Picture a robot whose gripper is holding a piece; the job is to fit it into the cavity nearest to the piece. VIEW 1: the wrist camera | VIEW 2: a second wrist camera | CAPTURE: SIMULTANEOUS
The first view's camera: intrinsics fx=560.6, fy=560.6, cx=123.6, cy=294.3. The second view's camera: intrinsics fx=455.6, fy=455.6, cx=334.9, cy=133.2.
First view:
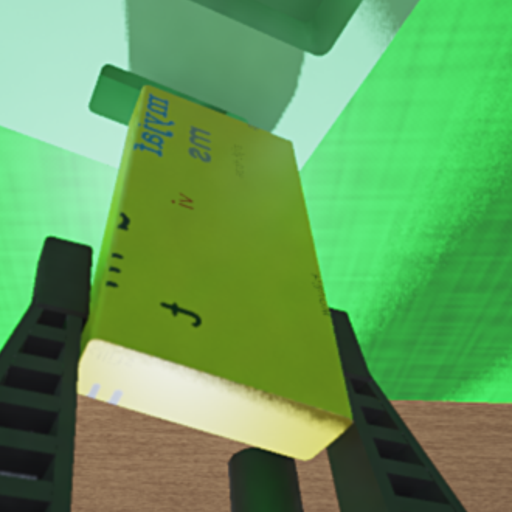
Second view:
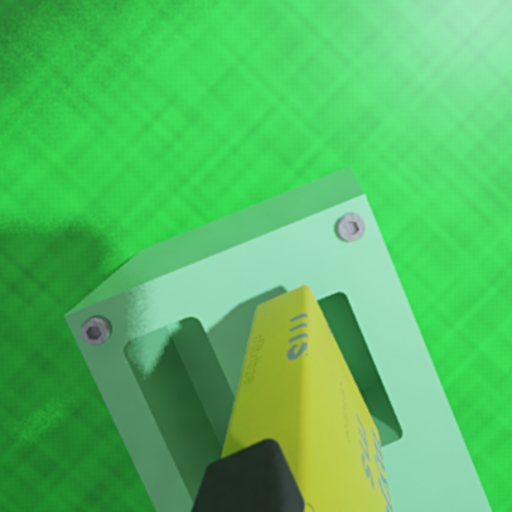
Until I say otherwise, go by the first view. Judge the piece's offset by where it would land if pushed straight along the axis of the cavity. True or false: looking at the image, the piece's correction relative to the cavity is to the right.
False

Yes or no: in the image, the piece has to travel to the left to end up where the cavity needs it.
Yes

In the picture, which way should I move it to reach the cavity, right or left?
left

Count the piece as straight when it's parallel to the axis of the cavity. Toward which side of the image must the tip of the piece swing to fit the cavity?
Left

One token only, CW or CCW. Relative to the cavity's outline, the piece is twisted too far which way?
CCW
